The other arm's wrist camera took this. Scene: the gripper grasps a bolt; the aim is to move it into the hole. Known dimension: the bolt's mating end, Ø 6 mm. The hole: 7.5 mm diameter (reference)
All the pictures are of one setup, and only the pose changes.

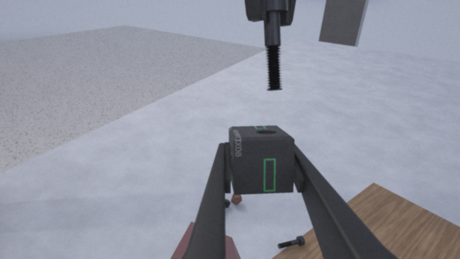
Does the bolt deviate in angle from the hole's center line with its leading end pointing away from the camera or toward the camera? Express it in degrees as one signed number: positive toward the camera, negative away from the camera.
-0.4

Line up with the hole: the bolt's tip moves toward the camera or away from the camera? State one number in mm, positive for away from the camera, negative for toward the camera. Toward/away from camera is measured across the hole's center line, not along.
-3.4
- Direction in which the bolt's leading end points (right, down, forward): [0.07, 0.98, 0.18]
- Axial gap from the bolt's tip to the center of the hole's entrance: 15.0 mm

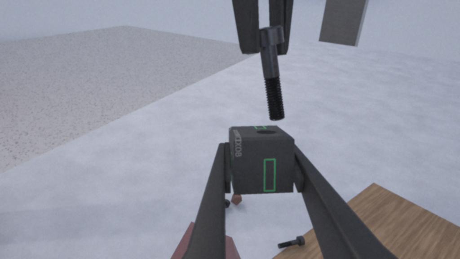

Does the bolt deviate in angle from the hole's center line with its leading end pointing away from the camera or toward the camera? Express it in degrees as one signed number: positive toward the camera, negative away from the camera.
-10.2

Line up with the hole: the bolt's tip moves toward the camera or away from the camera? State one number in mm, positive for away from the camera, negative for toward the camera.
-3.3
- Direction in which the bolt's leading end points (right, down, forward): [0.17, 0.93, 0.32]
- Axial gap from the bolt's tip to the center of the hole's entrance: 4.6 mm

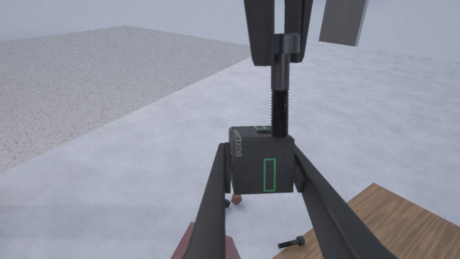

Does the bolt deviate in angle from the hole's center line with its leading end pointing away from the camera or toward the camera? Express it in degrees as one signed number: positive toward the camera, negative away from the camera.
-5.6

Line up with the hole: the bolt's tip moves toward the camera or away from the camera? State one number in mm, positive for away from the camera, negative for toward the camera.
10.3
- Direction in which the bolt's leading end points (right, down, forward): [0.03, 0.96, 0.27]
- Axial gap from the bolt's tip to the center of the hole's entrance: 0.4 mm

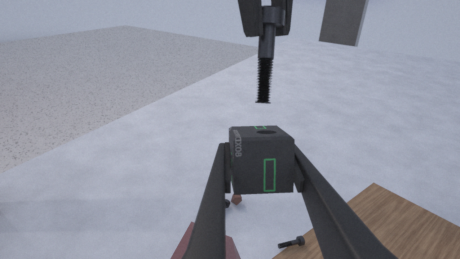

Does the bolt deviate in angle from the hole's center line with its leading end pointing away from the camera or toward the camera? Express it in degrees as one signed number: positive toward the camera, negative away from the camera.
4.0

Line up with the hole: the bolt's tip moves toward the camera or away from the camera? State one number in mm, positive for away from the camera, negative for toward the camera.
-0.1
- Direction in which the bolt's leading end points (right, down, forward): [-0.05, 0.99, 0.11]
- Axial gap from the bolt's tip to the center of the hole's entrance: 10.5 mm

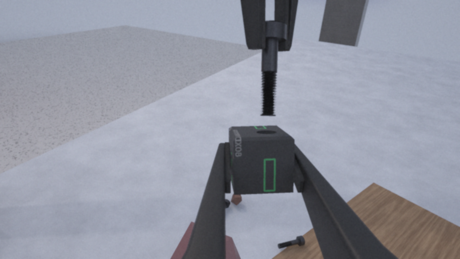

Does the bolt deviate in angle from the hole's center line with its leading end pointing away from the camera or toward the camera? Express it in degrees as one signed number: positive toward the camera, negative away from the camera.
6.5

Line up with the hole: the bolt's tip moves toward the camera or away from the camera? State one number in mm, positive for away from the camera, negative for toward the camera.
-0.2
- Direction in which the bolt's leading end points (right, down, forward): [-0.02, 1.00, 0.07]
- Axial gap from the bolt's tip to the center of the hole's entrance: 5.9 mm

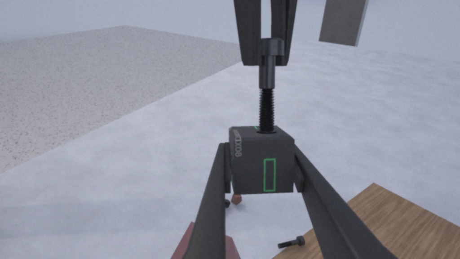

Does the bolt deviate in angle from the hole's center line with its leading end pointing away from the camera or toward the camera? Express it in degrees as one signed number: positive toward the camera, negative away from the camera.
0.0

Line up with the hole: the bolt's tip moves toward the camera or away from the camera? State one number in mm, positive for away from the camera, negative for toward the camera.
0.0
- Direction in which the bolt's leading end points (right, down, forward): [0.01, 0.98, 0.18]
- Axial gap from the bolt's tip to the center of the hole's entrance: 0.2 mm

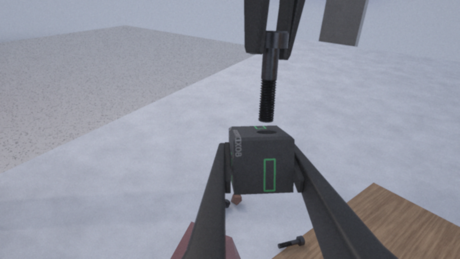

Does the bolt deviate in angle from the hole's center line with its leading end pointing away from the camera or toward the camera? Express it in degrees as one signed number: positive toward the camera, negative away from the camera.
-7.5

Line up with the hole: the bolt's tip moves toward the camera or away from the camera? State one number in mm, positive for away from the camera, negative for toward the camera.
-5.0
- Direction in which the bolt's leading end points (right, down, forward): [-0.04, 0.95, 0.31]
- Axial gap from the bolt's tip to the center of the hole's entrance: 3.5 mm

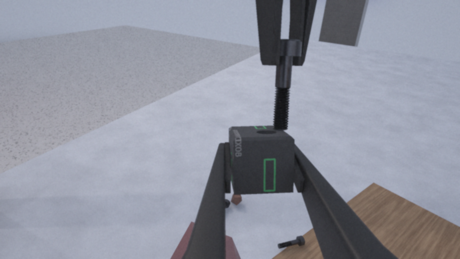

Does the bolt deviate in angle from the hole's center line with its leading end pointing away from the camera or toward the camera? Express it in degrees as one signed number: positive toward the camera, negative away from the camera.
-2.1

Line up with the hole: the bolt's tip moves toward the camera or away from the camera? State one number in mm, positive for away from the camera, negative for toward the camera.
-5.4
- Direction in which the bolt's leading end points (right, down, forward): [-0.02, 0.98, 0.22]
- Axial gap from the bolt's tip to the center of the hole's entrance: 0.3 mm
